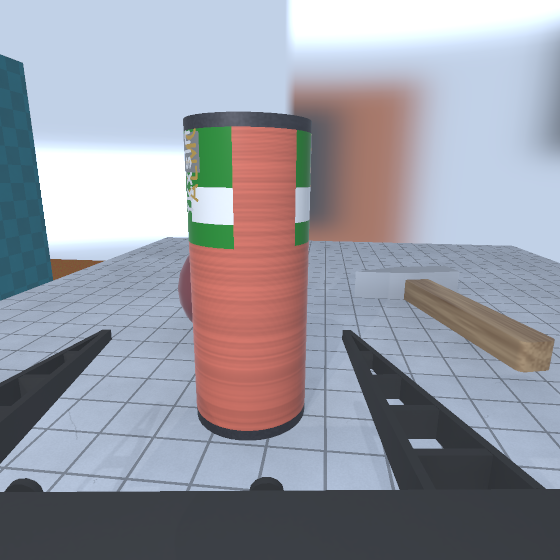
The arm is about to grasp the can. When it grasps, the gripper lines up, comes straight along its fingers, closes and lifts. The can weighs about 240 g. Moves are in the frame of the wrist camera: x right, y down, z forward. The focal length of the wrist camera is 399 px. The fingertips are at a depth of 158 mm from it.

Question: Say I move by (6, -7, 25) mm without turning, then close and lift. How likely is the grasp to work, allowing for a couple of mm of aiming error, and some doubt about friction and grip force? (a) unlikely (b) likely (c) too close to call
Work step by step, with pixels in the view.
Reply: Open fingertips: (147, 312) and (346, 312)
Their height above the table: 52 mm
Way in: clear.
The fingers overlap it by 22 mm from their tips.
Width at the pads: 51 mm
Once gripped, the pads press on it about 10° from head-on.
Weight: about 240 g
Center of mass: (249, 277)
The pads can hold that.
Answer: b
